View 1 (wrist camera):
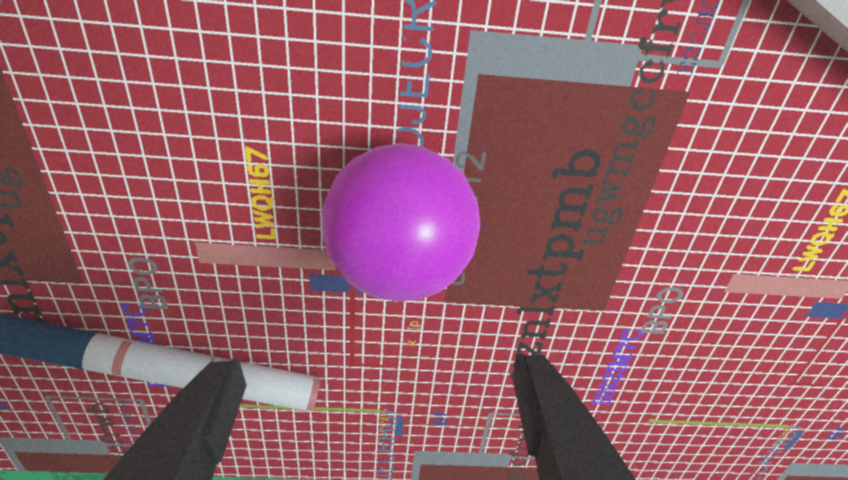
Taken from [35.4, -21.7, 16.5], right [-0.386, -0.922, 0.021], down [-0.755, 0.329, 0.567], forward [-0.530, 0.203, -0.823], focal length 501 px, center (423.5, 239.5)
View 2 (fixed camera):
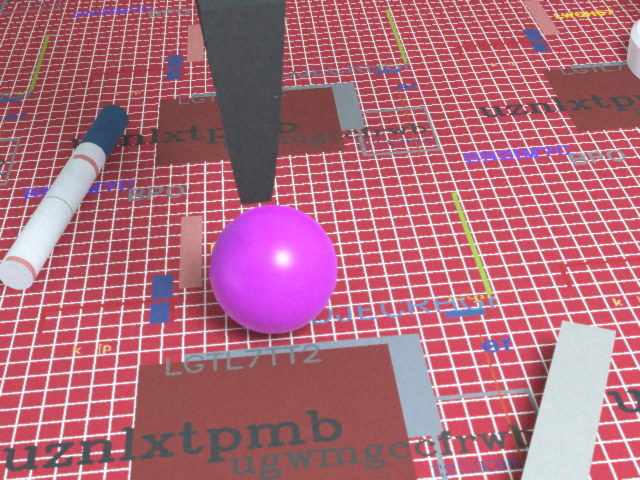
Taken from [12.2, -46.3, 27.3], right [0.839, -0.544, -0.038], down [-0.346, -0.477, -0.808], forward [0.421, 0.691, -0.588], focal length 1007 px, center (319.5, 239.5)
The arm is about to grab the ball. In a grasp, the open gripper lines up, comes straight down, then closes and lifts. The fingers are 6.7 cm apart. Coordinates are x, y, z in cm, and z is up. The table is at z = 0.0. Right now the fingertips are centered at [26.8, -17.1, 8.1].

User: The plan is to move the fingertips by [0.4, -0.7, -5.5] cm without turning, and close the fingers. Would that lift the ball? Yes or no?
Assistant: Yes

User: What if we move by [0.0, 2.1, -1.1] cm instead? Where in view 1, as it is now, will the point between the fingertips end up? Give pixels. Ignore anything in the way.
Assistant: [312, 359]

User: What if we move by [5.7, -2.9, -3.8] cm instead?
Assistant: [393, 65]

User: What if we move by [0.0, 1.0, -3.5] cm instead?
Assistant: [354, 290]
